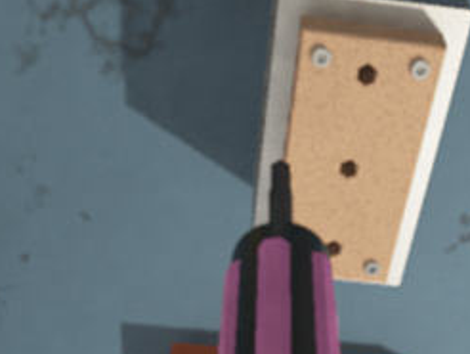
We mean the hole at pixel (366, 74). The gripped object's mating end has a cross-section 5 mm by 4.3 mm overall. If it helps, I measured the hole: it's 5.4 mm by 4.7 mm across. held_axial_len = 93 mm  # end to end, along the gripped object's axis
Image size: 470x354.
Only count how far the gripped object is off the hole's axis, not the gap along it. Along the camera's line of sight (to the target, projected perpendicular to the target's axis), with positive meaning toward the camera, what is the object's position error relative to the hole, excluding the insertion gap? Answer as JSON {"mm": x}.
{"mm": -1}
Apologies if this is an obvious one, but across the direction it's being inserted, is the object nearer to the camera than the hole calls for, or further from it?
further
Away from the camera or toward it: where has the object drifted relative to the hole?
Away from it
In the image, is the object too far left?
Yes
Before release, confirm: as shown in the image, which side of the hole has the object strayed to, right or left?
Left
